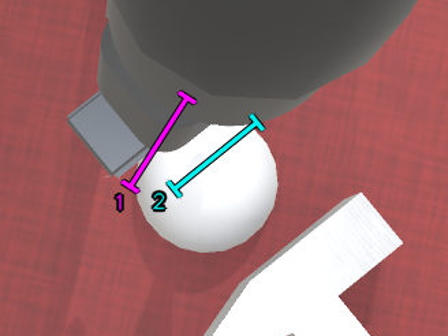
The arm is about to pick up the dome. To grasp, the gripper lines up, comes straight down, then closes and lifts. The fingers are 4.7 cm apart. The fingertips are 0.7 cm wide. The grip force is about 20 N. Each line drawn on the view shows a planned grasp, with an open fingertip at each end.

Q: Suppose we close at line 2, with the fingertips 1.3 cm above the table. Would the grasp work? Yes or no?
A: No
